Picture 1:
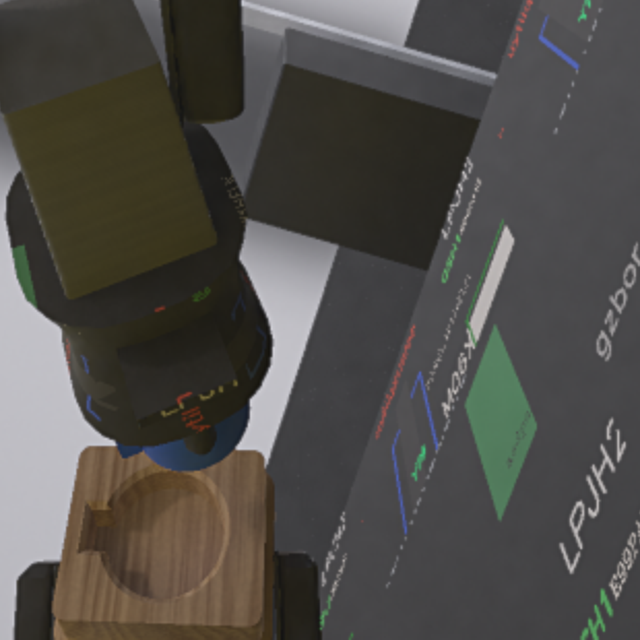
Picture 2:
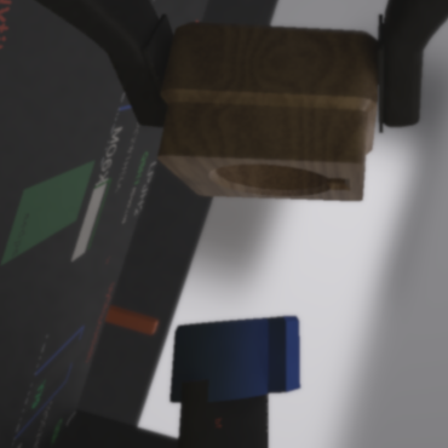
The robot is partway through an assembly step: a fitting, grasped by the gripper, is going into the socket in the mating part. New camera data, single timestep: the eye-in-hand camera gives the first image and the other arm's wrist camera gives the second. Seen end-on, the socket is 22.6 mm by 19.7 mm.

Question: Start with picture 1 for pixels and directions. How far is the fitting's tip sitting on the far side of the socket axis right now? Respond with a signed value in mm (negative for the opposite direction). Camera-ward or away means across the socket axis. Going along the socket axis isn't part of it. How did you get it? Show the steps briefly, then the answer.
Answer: Picture 1: tip at (193, 415), socket at (164, 529)
Picture 2: tip at (231, 320), socket at (272, 181)
Let g be the gap along the axis, d the offset away from picture 1's camera, and s the offset to the right in picture 1
s ≈ 7.5 mm
In picture 1 it looks 13.7 mm out along the axis: 0.37 g + 0.93 d - 0.06 s = 13.7
In picture 2 it looks 24.0 mm out along the axis: 0.97 g + 0.22 d + 0.1 s = 24.0
Solving: g = 22.6 mm, d = 6.2 mm
=> +6.2
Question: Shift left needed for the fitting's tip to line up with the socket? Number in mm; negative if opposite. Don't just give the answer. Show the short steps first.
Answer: Tip at (193, 415), socket at (164, 529)
Gap along the axis ≈ 22.5 mm
Pushed straight in, it lands at (202, 479)
Its miss has a component of 45.7 px right
Scale that way ≈ 6.07 px/mm
Offset = 45.7 / 6.07 = 7.5 mm
=> +7.5
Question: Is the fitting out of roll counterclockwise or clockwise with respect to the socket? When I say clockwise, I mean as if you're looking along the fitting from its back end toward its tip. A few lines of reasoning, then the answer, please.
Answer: Across its tip, its midline runs from (131, 441) to (253, 390)
Matched to the socket, that would run from (130, 417) to (257, 413)
So it's rolled about 22° counterclockwise
=> Counterclockwise
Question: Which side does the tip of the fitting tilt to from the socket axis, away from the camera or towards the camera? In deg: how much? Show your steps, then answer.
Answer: If it were straight, the fitting would be seen about 27° from end-on
It's seen about 30° from end-on
Its back end leans 30 - 27 = 3° away from the camera, so its tip points towards the camera
=> 3° towards
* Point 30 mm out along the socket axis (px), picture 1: (146, 444)
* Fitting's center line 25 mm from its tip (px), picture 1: (162, 324)
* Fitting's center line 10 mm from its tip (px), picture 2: (228, 387)
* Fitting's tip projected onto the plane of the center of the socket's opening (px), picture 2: (248, 191)
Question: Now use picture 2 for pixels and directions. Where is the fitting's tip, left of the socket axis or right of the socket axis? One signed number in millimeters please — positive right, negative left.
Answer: -4.0
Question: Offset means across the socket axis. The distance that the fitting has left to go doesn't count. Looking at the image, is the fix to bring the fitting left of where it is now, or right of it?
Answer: The fix is to bring it right.
